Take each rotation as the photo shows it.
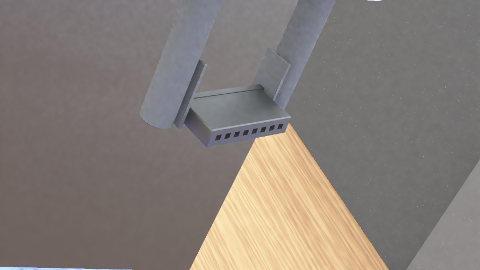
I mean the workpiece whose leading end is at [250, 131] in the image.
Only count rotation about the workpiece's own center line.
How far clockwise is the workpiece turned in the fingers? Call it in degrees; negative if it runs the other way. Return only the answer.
-6
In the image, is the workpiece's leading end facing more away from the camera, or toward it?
toward
